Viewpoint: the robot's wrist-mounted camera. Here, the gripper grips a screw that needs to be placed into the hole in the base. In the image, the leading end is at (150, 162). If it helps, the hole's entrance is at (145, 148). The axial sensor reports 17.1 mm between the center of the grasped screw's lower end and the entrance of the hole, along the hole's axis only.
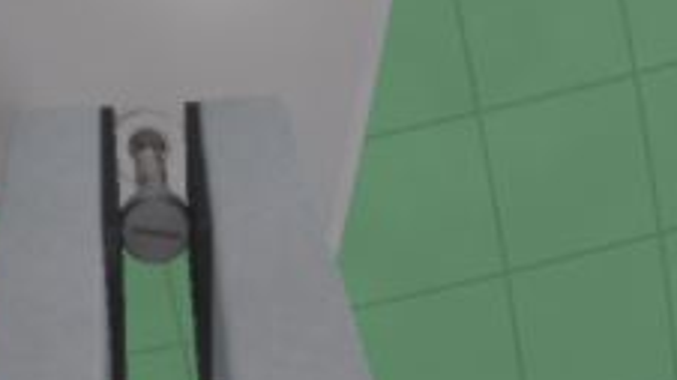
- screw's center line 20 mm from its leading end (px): (154, 220)
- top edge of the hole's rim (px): (145, 129)
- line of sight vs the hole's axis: 9.9°
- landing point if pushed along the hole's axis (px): (157, 134)
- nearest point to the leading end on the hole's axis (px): (136, 177)

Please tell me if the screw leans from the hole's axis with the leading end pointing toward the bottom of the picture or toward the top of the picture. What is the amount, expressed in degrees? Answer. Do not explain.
up, 3.6°

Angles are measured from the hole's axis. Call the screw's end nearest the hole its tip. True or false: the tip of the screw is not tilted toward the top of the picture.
False

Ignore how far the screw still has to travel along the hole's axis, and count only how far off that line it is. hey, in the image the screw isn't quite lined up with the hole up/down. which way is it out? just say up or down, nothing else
up

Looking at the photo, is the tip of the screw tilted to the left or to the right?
To the left.

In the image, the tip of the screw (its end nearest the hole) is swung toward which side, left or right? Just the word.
left

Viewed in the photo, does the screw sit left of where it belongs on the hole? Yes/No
No

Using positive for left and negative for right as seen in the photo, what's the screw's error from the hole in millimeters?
-1 mm
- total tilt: 5.3°
